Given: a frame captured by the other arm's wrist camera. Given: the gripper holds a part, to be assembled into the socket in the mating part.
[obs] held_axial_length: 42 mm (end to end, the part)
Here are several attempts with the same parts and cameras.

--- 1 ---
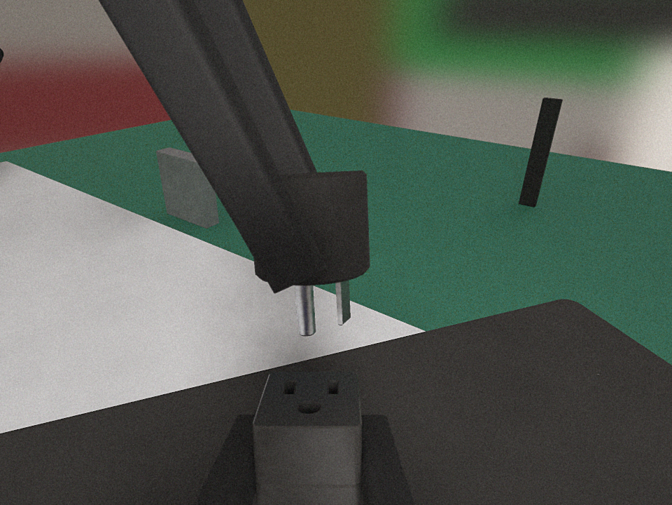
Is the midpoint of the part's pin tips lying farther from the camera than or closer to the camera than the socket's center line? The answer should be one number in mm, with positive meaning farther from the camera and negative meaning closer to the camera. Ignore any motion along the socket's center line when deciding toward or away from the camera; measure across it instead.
2

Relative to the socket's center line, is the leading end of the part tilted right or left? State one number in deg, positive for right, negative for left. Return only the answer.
3

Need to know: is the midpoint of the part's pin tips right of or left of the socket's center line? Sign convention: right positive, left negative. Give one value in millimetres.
2

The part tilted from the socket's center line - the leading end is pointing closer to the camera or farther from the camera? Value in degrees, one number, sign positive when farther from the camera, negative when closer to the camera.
-1

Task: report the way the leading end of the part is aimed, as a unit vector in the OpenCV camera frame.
[0.05, 0.98, 0.20]

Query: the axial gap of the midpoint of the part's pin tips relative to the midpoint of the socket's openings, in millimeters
20 mm

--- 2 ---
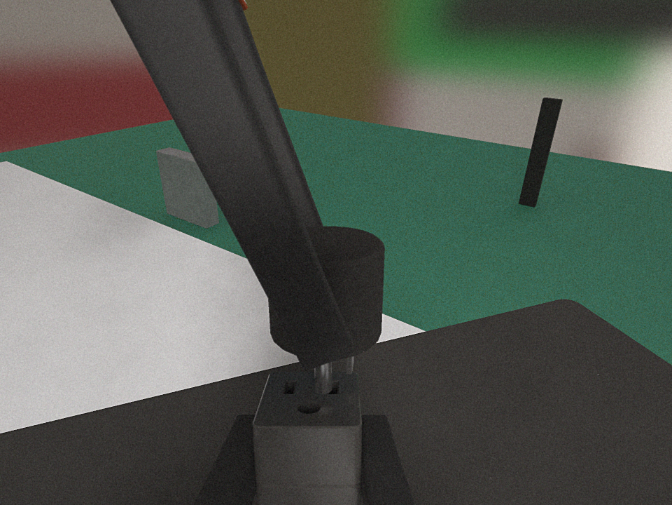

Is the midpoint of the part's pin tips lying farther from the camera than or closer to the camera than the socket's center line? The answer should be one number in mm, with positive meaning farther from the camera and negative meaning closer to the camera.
5

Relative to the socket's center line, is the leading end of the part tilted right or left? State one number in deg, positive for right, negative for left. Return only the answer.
0

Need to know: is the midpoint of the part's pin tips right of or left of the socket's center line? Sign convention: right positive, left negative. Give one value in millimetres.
5

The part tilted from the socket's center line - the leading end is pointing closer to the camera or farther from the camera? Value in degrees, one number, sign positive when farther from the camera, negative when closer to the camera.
9

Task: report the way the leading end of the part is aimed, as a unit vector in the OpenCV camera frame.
[0.00, 0.93, 0.37]

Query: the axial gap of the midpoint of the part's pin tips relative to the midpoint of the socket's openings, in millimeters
3 mm

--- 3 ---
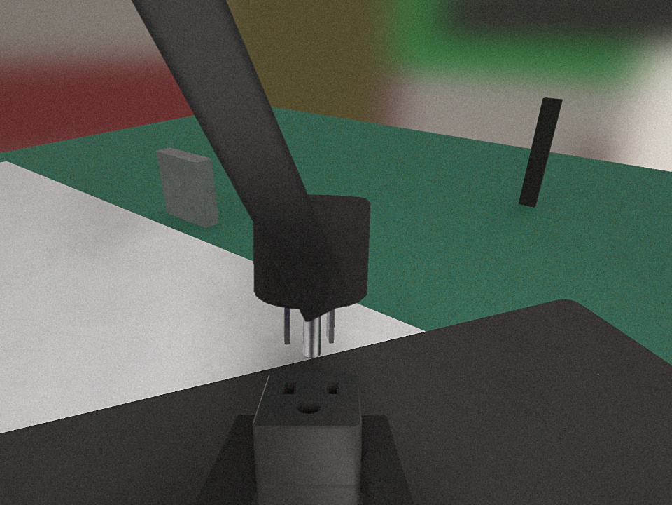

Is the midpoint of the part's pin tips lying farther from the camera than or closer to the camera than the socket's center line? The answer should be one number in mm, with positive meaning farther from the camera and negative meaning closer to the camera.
2

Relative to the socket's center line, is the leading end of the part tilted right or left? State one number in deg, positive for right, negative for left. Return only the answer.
-2

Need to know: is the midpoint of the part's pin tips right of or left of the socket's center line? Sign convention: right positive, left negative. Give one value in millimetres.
0

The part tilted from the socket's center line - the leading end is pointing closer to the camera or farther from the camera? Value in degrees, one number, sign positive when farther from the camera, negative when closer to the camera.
-1

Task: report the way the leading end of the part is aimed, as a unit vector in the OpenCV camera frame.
[-0.03, 0.98, 0.20]

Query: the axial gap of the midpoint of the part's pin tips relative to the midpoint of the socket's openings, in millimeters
14 mm

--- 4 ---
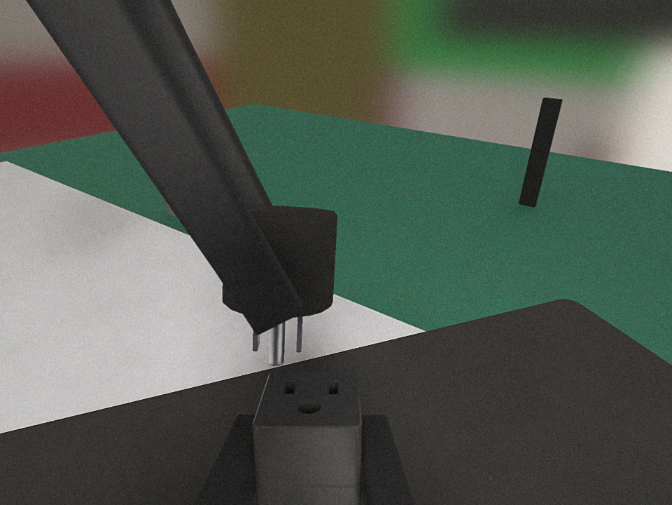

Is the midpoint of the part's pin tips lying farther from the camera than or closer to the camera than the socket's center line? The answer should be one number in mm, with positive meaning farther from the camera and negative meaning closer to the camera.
5

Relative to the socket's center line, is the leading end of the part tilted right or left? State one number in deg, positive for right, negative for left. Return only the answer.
-4

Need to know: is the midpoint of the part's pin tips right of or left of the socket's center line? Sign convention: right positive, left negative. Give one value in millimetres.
-9

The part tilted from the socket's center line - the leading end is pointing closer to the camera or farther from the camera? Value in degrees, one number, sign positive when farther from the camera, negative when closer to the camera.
-2

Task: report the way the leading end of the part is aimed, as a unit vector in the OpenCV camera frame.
[-0.05, 0.98, 0.17]

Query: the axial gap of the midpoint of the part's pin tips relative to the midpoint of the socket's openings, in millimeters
11 mm

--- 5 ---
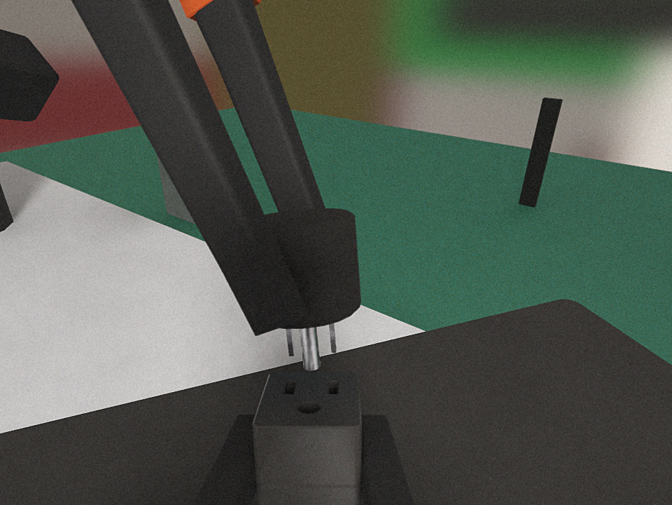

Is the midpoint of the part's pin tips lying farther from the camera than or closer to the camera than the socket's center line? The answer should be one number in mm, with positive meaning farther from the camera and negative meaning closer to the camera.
6

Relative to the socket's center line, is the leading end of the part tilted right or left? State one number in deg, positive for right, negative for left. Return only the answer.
5

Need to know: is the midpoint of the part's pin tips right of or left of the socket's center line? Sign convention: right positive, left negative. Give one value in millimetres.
1

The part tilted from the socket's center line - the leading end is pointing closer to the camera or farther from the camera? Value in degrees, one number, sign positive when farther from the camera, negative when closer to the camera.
2

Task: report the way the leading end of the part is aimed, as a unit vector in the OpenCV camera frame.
[0.08, 0.96, 0.25]

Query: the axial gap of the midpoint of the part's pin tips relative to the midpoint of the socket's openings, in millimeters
8 mm

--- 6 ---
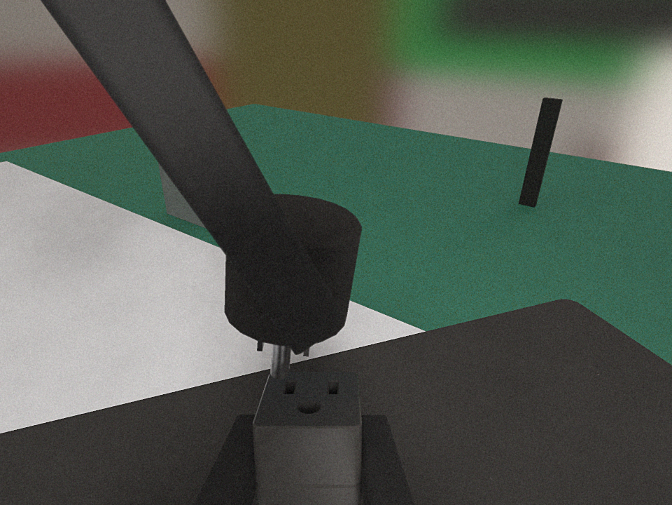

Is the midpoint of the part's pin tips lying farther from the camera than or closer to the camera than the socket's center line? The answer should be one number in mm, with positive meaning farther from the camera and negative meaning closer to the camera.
-2

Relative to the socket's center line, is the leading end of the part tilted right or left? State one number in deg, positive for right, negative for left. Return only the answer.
-6

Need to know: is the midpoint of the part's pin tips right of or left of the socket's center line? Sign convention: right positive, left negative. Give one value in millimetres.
-8

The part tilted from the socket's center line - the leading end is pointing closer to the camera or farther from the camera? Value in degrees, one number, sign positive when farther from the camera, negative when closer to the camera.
15

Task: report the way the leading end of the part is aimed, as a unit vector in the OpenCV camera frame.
[-0.13, 0.89, 0.44]

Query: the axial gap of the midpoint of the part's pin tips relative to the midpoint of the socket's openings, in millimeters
13 mm

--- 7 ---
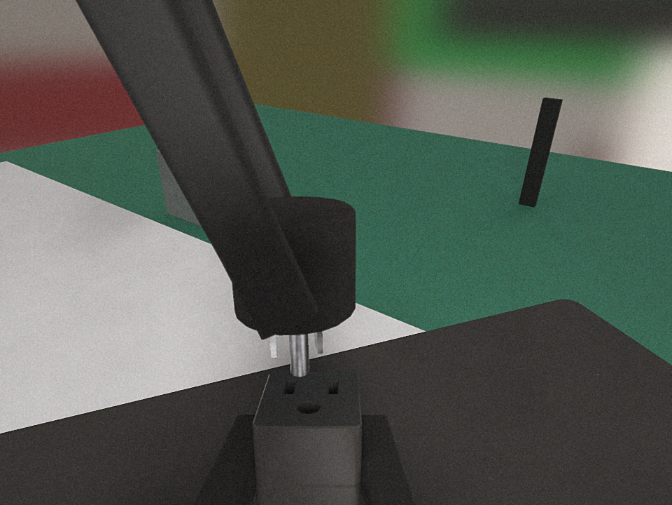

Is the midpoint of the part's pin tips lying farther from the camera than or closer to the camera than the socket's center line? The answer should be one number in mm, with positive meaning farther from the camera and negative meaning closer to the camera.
-3

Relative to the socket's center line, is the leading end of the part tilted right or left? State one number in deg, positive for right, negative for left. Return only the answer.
1

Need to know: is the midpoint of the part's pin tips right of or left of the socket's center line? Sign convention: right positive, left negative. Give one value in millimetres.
-3

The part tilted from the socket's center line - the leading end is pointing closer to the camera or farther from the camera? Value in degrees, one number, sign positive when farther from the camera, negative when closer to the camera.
7

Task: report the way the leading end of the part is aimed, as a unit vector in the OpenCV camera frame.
[0.01, 0.94, 0.33]

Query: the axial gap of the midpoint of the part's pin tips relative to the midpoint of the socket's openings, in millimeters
12 mm

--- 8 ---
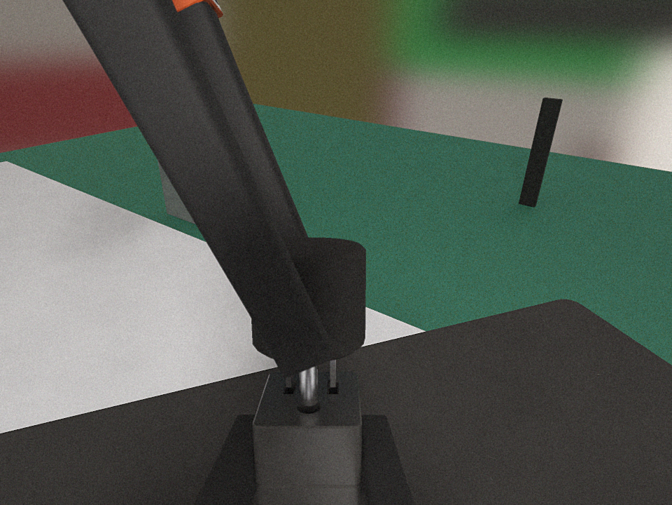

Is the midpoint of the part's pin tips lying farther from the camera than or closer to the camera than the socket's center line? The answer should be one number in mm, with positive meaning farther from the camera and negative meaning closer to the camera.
0

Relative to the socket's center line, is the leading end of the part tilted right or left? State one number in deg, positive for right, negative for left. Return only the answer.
0

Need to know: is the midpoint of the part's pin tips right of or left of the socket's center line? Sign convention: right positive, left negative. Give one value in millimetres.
0

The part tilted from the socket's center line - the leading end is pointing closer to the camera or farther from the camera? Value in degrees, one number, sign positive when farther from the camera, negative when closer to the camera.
0

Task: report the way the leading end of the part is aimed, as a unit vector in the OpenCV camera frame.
[0.01, 0.98, 0.22]

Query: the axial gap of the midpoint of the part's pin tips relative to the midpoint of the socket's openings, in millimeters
1 mm
